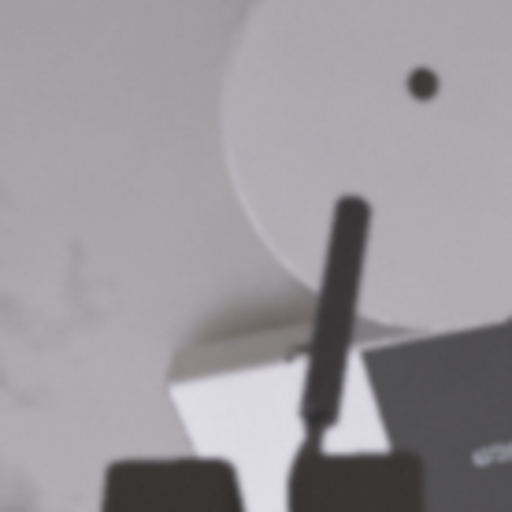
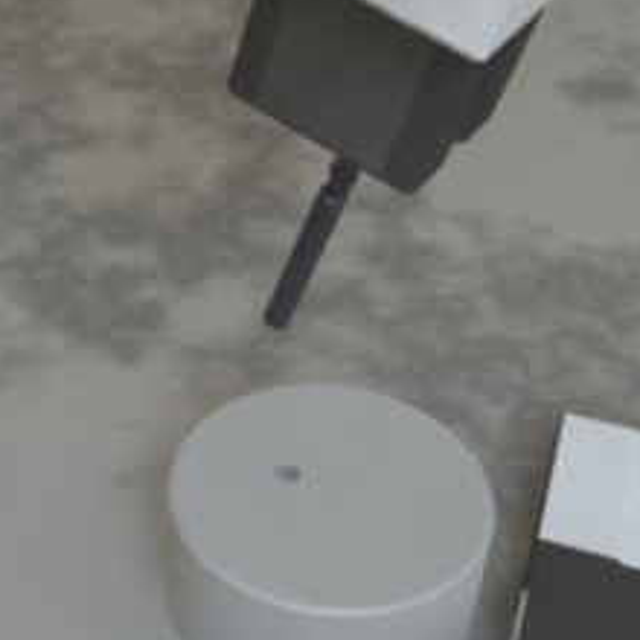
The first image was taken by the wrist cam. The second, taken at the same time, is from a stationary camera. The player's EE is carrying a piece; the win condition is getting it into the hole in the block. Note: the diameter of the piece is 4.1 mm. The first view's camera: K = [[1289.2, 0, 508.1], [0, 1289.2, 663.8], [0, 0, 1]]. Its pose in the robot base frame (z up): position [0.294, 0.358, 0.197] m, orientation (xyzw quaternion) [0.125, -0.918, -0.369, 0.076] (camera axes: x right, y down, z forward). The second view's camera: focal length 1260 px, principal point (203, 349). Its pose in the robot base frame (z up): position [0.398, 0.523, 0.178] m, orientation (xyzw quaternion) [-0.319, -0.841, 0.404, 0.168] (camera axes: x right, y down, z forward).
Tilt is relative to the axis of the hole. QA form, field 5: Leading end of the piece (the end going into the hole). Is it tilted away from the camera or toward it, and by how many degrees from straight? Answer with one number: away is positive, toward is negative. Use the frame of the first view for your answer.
-18.6°
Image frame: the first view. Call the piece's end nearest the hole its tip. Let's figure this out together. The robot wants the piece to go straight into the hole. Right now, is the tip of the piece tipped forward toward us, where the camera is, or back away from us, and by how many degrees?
Forward toward us, 18.6 degrees.
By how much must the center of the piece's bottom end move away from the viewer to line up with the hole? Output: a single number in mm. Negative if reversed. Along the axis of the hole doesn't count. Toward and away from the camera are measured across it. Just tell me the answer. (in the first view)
0.2
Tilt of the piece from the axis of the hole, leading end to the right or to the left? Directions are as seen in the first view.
Right
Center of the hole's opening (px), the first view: (423, 84)
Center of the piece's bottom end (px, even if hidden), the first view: (353, 206)
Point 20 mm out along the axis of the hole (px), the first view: (422, 148)
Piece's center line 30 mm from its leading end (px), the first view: (316, 431)
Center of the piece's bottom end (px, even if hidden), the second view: (275, 320)
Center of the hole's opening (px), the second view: (287, 473)
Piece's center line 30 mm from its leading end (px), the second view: (337, 184)
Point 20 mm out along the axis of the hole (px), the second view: (296, 384)
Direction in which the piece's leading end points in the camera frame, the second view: [-0.23, 0.58, 0.78]
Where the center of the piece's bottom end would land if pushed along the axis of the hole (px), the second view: (262, 496)
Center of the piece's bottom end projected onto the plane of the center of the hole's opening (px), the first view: (365, 77)
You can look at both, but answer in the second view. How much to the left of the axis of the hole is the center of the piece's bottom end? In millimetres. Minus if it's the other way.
4.0
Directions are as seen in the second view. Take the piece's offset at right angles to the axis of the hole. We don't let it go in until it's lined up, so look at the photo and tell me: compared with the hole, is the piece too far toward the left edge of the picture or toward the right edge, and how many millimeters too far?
Toward the left edge, 4.0 mm
